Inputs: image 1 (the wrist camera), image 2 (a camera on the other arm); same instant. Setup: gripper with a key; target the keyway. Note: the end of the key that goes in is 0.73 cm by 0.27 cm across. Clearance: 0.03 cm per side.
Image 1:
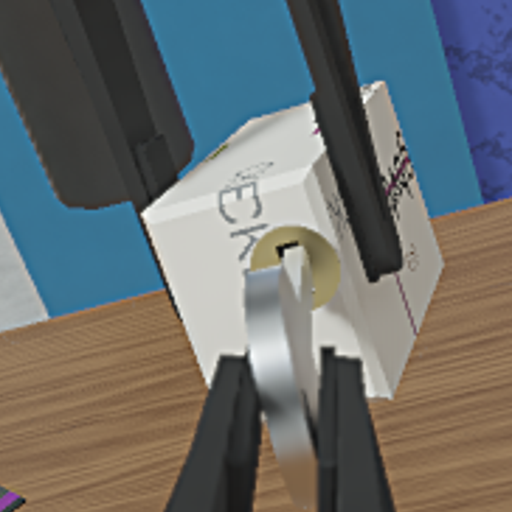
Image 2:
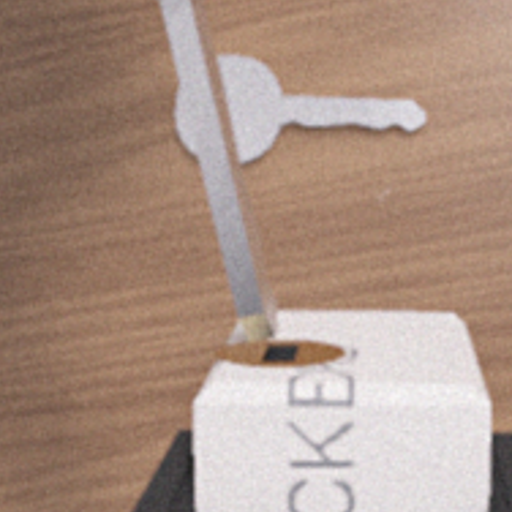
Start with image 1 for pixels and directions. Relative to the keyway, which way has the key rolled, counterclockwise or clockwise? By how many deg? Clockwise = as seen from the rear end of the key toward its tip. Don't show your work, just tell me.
4° clockwise

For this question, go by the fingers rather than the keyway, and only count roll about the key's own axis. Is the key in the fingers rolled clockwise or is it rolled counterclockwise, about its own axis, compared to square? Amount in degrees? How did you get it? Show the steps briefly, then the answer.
Across its tip, its midline runs from [291, 268] to [309, 264]
Square in the fingers, that would run from [291, 266] to [310, 266]
So it's rolled about 15° counterclockwise
Final answer: 15° counterclockwise

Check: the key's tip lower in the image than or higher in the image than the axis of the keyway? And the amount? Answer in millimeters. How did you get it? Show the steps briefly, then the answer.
Tip at [300, 266], keyway at [295, 269]
Gap along the axis ≈ 1.8 mm
Pushed straight in, it lands at [303, 262]
Its miss has a component of 7.9 px up in the image
Scale that way ≈ 6.61 px/mm
Offset = 7.9 / 6.61 = 1.2 mm
Final answer: 1.2 mm higher

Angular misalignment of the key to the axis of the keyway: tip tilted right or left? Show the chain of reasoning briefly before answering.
Tip at [300, 266]
50 mm back along its center line: [290, 400]
If it were straight, that would be at [191, 424]
The difference has a component of 97.4 px right
At about 9.35 px/mm, that's 97.4 / 9.35 = 10.4 mm
Its rear end leans asin(10.4 / 50) = 12° that way, so its tip points left
Final answer: left

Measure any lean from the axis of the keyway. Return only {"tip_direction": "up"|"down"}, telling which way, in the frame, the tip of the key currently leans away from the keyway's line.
{"tip_direction": "down"}

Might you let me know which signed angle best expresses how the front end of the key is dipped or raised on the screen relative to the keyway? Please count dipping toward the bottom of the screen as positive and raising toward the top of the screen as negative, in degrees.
+4°
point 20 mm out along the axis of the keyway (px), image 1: [258, 321]
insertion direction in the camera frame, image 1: [0.23, -0.33, 0.92]
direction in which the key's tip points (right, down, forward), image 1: [0.02, -0.27, 0.96]
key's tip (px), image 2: [264, 337]
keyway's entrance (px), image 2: [281, 353]
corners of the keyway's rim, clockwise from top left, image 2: [267, 344], [300, 344], [295, 362], [260, 362]
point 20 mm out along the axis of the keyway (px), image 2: [279, 152]
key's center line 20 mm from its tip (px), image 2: [217, 139]
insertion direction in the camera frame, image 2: [0.00, 0.98, 0.21]
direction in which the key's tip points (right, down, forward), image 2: [0.21, 0.96, 0.20]
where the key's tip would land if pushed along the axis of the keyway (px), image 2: [265, 354]
